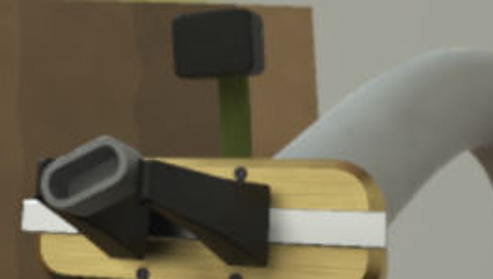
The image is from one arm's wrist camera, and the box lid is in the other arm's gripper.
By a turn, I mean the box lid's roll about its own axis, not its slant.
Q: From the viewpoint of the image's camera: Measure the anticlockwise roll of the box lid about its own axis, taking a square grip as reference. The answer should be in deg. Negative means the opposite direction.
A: 26.3
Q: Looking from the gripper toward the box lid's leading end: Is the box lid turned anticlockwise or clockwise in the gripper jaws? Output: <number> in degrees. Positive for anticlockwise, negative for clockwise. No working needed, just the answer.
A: -26.3
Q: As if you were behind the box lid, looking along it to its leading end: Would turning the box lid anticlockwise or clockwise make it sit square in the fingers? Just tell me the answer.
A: Anticlockwise
